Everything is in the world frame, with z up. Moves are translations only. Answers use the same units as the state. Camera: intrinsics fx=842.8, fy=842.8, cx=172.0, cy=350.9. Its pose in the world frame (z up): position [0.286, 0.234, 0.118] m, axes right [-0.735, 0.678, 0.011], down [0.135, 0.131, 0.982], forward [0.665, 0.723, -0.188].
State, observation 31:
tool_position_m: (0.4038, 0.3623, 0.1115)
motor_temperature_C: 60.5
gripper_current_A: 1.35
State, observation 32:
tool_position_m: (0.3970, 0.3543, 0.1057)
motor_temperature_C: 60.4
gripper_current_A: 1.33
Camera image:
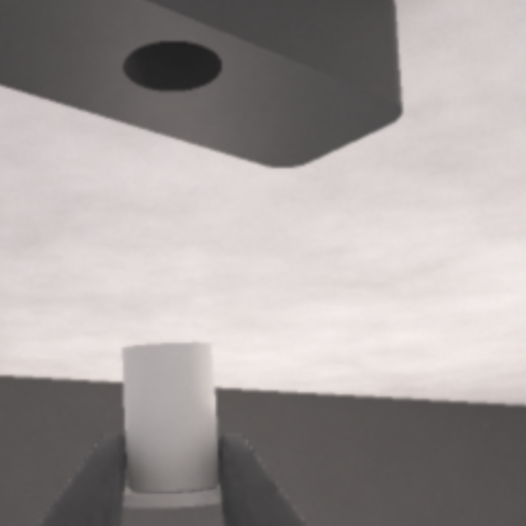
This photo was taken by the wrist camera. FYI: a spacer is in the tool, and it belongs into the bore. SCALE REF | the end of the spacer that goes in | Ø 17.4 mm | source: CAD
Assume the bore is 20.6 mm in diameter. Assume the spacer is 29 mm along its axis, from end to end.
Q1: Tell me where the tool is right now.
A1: (0.3970, 0.3543, 0.1057)
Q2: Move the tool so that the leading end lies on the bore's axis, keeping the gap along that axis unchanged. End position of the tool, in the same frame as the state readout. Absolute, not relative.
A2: (0.3965, 0.3563, 0.1057)
